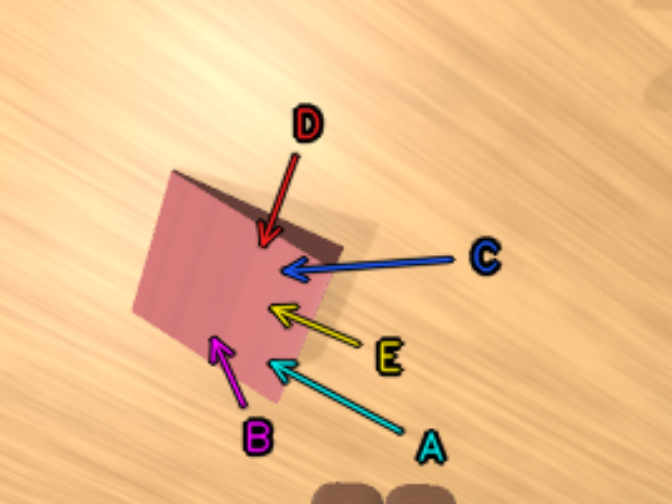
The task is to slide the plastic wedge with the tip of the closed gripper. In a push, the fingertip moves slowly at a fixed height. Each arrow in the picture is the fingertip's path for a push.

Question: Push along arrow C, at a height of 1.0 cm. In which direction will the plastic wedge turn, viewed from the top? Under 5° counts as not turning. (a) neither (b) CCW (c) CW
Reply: b
